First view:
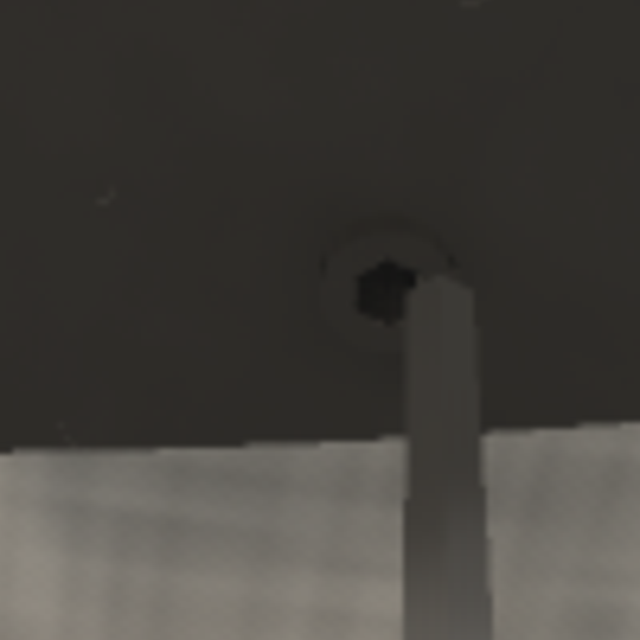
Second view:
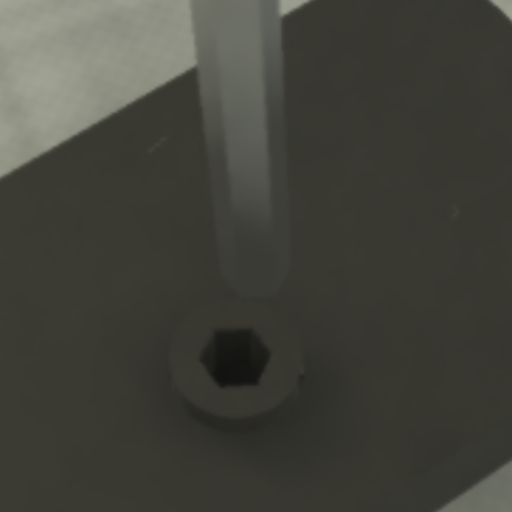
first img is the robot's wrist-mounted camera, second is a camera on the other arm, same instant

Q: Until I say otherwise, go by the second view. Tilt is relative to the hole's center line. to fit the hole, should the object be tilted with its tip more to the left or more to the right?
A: left

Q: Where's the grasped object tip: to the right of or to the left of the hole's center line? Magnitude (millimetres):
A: 2 mm right

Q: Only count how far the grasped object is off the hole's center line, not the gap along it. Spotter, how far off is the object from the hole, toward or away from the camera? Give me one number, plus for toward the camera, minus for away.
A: -5 mm

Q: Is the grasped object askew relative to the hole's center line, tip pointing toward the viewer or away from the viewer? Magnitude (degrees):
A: 0 degrees
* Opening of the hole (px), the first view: (388, 293)
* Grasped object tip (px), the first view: (440, 305)
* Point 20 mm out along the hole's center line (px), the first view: (395, 419)
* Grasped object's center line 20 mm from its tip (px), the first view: (443, 435)
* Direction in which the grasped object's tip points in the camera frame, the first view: [0.00, -0.32, 0.95]
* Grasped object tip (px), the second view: (255, 272)
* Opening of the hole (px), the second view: (235, 356)
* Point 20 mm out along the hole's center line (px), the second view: (235, 247)
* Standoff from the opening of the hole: 7 mm
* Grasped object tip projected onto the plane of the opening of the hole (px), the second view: (255, 311)
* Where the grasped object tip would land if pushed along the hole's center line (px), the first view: (435, 263)

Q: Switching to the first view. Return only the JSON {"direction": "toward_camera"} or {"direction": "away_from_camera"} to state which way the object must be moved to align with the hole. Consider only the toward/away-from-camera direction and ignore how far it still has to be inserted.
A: {"direction": "away_from_camera"}
